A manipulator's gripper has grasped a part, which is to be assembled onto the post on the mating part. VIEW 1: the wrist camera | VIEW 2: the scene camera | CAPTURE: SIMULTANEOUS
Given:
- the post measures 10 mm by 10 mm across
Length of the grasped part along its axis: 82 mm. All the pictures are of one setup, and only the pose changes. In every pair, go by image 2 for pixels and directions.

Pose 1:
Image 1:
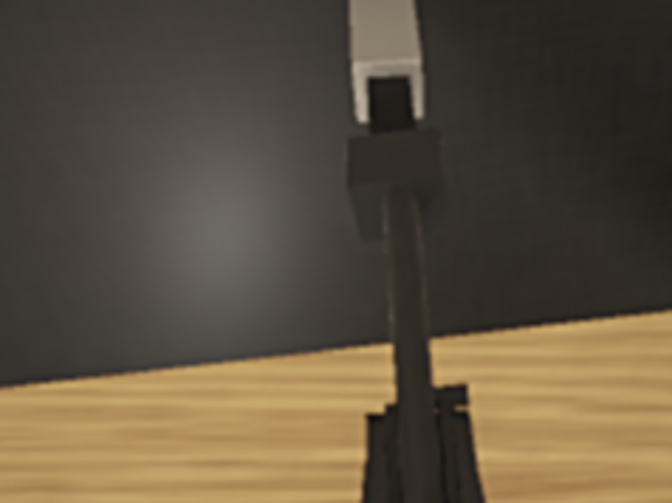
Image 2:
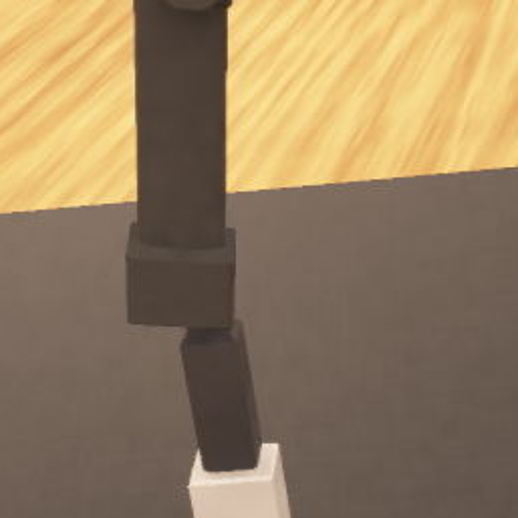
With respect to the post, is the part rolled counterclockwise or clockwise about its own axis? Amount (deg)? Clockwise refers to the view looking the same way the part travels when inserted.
counterclockwise, 4 degrees

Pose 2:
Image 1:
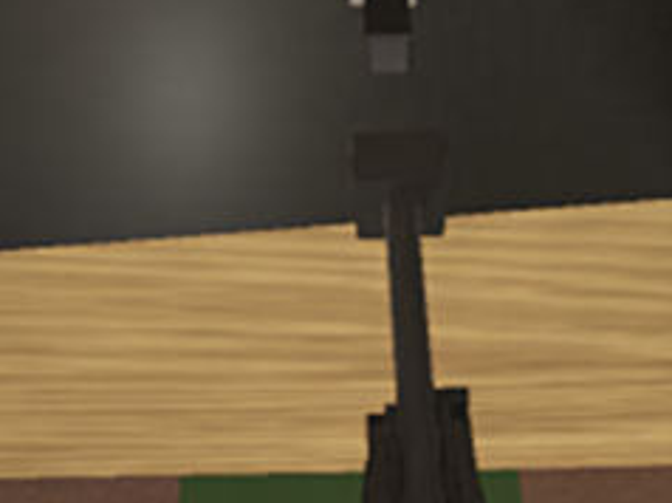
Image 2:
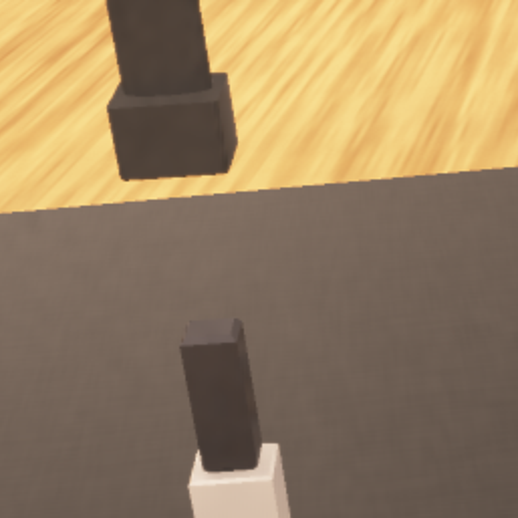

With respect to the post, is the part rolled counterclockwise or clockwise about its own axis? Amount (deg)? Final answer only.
0 degrees

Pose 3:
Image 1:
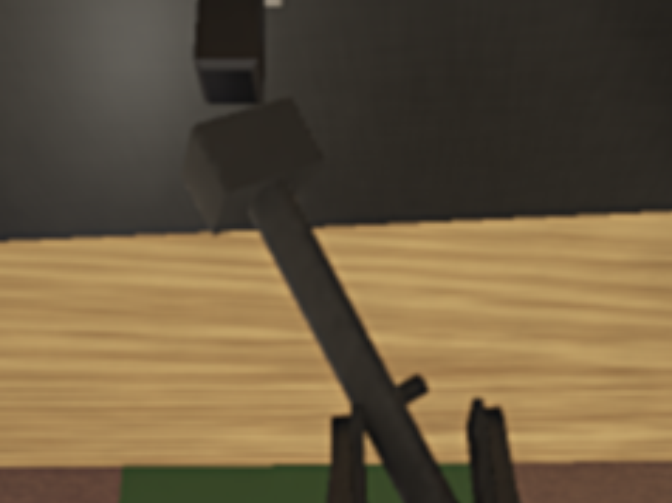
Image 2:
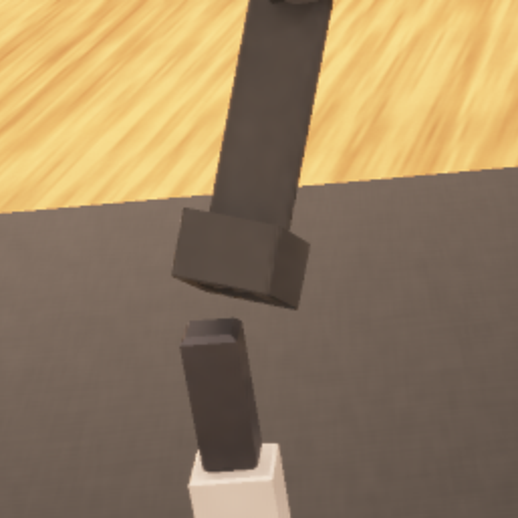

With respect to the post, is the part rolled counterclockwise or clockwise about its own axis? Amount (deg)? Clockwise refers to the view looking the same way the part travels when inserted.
clockwise, 15 degrees
